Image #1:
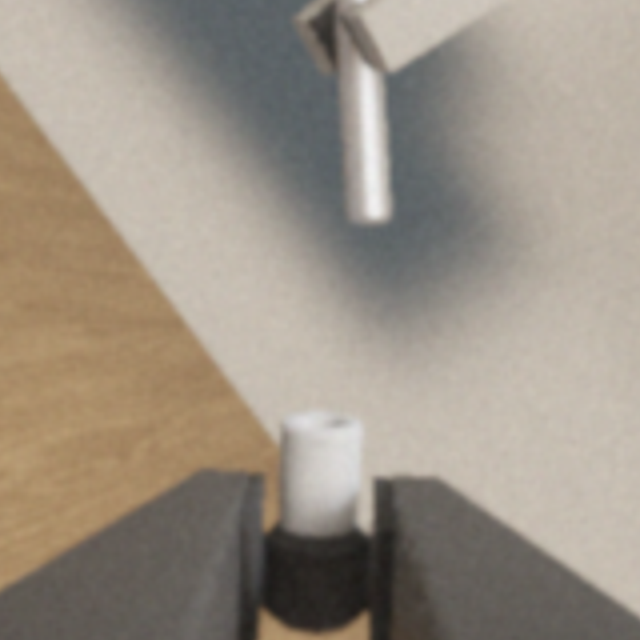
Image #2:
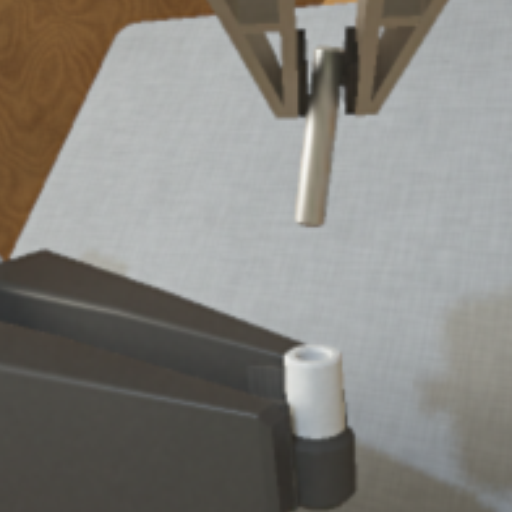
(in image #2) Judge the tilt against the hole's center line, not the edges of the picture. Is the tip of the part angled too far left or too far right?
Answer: Too far left
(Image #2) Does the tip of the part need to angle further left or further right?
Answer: Further right
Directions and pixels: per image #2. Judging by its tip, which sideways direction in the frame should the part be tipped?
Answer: Right
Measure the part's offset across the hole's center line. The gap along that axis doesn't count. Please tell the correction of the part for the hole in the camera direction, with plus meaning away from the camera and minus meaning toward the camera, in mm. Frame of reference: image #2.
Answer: +5.5 mm
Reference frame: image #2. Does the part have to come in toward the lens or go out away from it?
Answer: out
